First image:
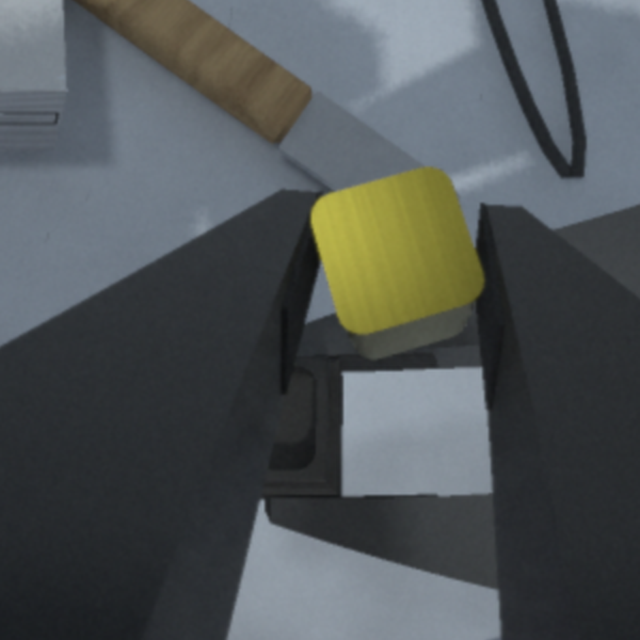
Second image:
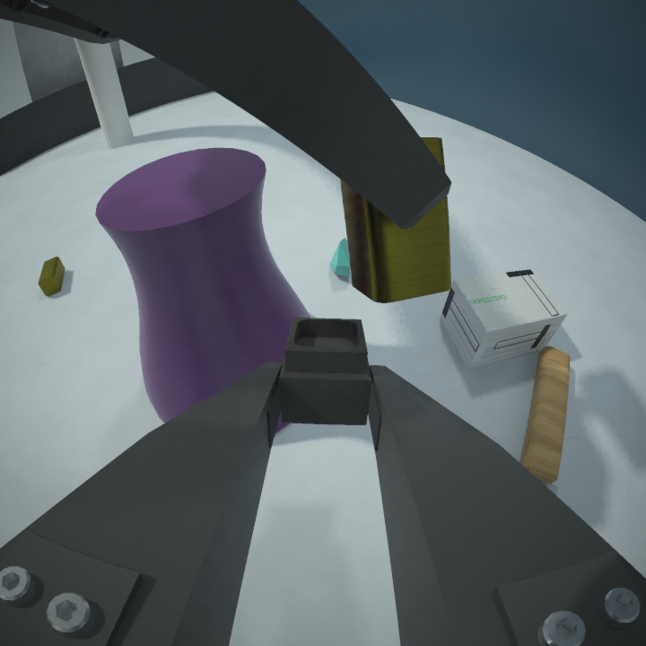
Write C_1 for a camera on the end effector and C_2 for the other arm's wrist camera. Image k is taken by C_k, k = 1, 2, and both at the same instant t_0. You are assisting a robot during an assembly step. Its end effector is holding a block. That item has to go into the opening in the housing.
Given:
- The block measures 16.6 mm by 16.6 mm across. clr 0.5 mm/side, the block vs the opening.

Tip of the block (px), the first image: (399, 293)
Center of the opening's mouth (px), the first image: (262, 416)
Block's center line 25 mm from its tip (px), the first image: (396, 255)
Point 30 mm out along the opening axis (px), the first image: (231, 375)
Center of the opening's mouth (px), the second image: (326, 332)
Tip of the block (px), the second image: (400, 285)
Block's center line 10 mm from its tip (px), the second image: (396, 237)
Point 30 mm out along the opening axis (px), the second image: (329, 224)
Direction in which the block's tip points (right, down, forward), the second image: [0.13, 0.92, 0.37]
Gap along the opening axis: 21 mm
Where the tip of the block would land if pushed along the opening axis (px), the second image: (389, 375)
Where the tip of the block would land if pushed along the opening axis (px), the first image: (396, 333)
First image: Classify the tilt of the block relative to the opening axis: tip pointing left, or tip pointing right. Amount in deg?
Right, 2°
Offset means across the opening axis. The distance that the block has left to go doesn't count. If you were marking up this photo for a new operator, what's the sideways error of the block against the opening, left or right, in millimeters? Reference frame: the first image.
Right, 22 mm
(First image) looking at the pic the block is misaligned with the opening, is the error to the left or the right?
to the right
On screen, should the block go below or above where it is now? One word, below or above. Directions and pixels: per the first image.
below
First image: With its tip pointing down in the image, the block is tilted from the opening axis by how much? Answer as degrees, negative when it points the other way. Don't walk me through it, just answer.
-8
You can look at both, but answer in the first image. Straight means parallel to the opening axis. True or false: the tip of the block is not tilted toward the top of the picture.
False
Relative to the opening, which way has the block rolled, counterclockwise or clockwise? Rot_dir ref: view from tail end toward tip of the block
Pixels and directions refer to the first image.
Counterclockwise
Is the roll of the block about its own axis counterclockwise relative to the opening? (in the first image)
Yes
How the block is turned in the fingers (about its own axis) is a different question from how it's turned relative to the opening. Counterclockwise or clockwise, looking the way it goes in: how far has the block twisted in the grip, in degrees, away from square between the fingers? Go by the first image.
counterclockwise, 21 degrees
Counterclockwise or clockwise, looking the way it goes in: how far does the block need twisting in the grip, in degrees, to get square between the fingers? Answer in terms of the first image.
clockwise, 21 degrees
